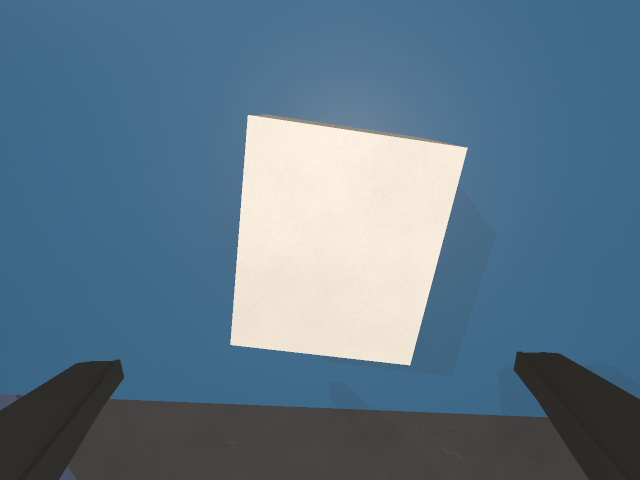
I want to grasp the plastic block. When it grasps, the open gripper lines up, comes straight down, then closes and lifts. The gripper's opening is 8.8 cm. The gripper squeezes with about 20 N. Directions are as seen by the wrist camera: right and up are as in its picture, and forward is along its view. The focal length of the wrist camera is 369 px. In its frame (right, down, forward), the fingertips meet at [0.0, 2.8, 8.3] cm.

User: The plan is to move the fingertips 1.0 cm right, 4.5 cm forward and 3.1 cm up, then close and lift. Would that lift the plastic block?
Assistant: Yes.

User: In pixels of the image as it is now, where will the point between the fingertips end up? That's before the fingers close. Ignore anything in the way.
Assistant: [349, 231]
